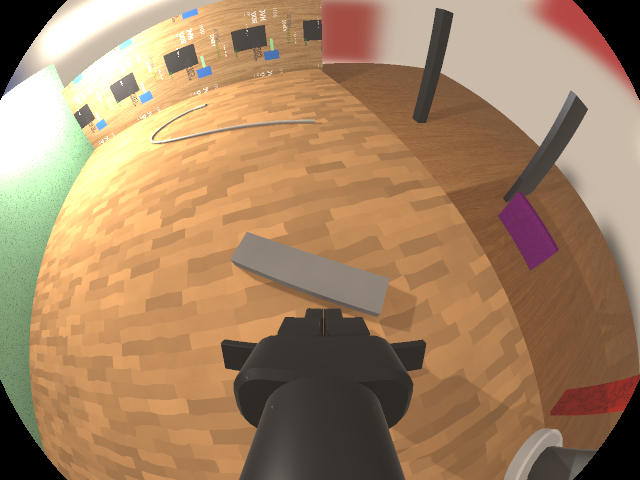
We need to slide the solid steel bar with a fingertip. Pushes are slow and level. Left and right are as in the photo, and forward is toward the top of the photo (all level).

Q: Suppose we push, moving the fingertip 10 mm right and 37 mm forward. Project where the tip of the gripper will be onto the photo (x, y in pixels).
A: (335, 278)

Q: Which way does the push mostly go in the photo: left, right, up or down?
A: up

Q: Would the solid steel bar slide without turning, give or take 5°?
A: No.
